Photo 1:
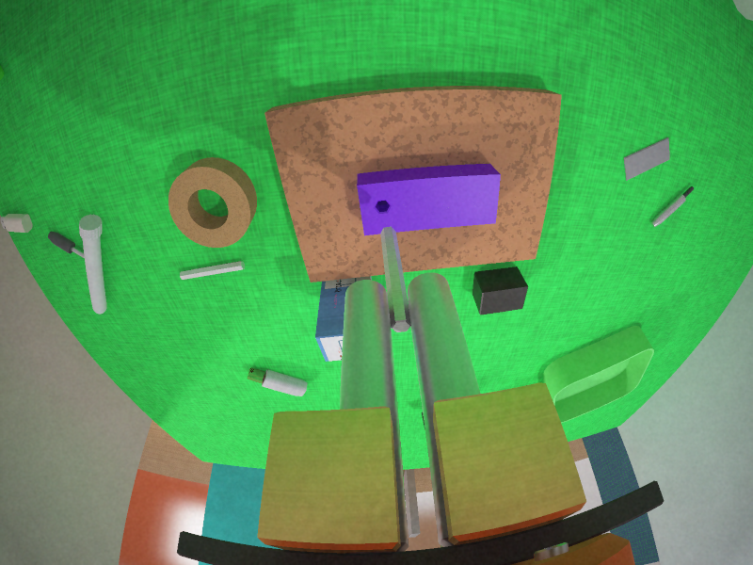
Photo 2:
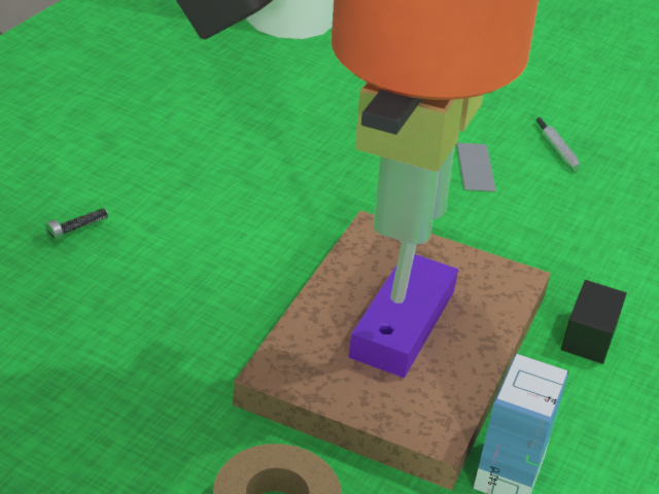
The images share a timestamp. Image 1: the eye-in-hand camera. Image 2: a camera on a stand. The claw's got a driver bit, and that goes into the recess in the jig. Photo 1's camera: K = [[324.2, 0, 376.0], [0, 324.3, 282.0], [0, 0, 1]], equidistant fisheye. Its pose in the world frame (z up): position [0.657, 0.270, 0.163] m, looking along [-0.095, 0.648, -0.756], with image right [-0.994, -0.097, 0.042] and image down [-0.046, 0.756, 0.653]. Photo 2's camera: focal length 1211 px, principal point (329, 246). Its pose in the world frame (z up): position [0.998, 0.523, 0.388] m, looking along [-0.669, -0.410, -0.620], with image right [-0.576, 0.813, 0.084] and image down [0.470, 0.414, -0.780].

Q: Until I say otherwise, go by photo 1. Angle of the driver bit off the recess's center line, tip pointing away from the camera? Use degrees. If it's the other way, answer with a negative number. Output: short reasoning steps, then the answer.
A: If it were straight, the driver bit would be seen about 32° from end-on
It's seen about 34° from end-on
Its back end leans 34 - 32 = 2° further from the camera, so its tip points nearer to the camera
=> -2

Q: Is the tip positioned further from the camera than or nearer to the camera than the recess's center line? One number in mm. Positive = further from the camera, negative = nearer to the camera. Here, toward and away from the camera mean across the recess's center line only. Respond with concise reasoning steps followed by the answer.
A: Photo 1: tip at (388, 231), recess at (382, 206)
Photo 2: tip at (397, 299), recess at (386, 329)
Let g be the gap along the axis, d the offset away from photo 1's camera, and s the offset to the right in photo 1
s ≈ 0.9 mm
In photo 1 it looks 10.8 mm out along the axis: 0.46 g + 0.89 d - 0.01 s = 10.8
In photo 2 it looks 13.6 mm out along the axis: 0.75 g - 0.17 d + 0.65 s = 13.6
Solving: g = 18.0 mm, d = 2.8 mm
=> 2.8
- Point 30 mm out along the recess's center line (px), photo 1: (387, 242)
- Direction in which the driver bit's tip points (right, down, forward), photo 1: [-0.05, -0.68, 0.73]
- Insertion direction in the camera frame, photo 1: [-0.04, -0.65, 0.76]
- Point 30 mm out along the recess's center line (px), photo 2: (393, 277)
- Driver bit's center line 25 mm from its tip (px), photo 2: (406, 255)
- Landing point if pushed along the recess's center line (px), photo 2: (392, 329)
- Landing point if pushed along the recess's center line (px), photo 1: (385, 211)
